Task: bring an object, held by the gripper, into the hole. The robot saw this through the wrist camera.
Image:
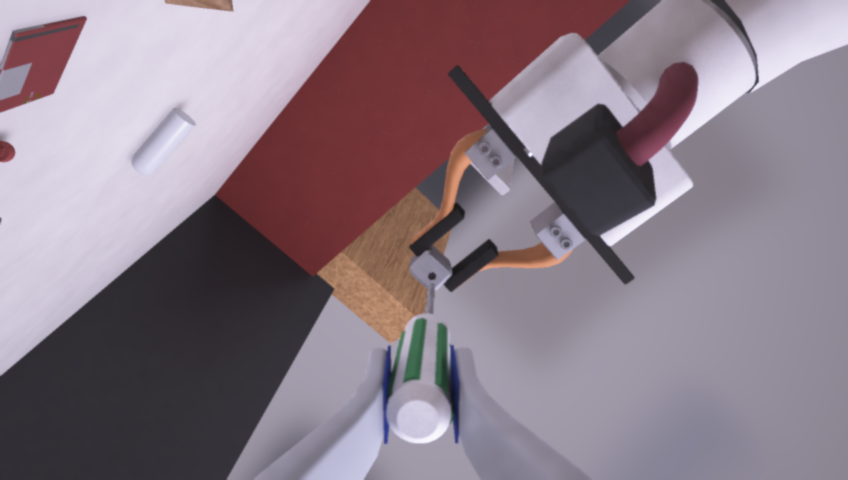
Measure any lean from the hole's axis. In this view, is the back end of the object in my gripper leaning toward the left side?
Yes
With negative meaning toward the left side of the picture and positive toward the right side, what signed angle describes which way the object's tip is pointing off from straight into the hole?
+3°
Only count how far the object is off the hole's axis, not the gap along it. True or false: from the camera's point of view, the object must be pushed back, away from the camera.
False
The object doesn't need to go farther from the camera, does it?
No, it doesn't.
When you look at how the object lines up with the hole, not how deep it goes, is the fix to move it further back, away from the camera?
No
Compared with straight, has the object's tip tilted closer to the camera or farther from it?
Farther from the camera.
